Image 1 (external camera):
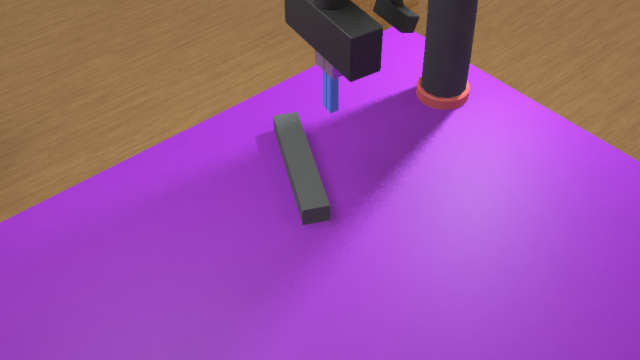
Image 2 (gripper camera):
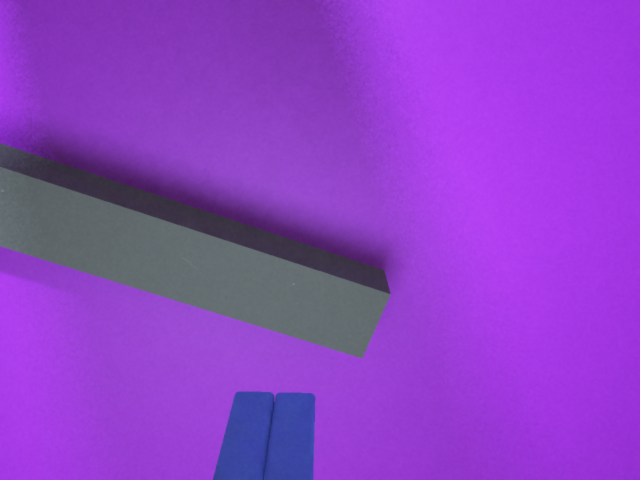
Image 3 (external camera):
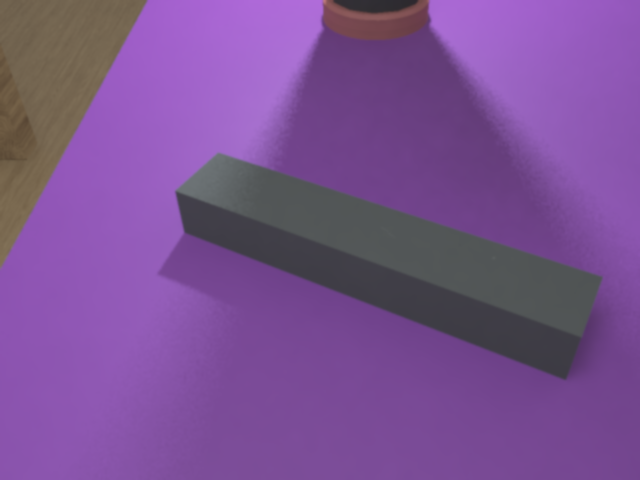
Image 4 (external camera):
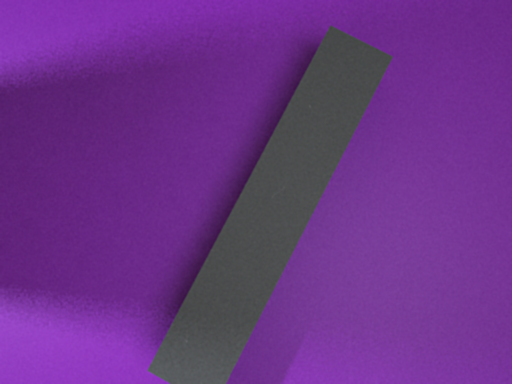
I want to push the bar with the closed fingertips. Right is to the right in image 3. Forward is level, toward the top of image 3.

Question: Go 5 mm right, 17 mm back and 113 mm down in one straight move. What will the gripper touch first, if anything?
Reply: Nothing
